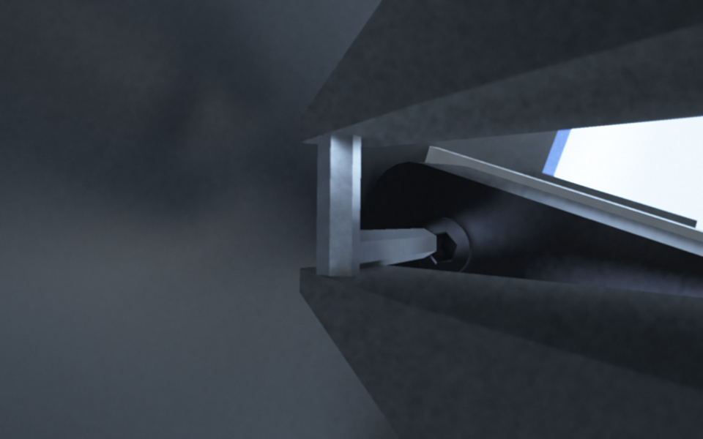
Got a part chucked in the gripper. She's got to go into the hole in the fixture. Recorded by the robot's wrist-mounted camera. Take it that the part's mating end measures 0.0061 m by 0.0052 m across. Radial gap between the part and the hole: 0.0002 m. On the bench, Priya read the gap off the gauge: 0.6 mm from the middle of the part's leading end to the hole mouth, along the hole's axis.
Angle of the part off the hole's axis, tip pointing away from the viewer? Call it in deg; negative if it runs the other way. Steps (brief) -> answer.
Tip at (424, 243)
30 mm back along its center line: (376, 248)
If it were straight, that would be at (352, 257)
The difference has a component of 24.8 px toward the viewer
At about 5.31 px/mm, that's 24.8 / 5.31 = 4.7 mm
Its rear end leans asin(4.7 / 30) = 9° that way, so its tip points away from the viewer
Final answer: 9

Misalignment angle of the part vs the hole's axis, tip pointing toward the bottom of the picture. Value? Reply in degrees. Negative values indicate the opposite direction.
1

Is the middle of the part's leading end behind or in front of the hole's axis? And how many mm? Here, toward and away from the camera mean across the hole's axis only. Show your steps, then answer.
Tip at (424, 243), hole at (441, 247)
Gap along the axis ≈ 0.6 mm
Pushed straight in, it lands at (425, 242)
Its miss has a component of 14.2 px away from the viewer
Scale that way ≈ 4.51 px/mm
Offset = 14.2 / 4.51 = 3.1 mm
Final answer: Behind, 3.1 mm

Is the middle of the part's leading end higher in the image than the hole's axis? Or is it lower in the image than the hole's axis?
Higher

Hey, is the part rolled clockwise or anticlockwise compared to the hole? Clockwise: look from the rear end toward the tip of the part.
Anticlockwise

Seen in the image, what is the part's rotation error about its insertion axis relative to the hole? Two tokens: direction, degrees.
anticlockwise 19

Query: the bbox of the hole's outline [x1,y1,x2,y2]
[427, 233, 455, 262]

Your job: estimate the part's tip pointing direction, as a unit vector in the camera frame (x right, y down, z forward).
[0.37, 0.01, 0.93]

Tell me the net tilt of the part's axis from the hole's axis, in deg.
9 degrees
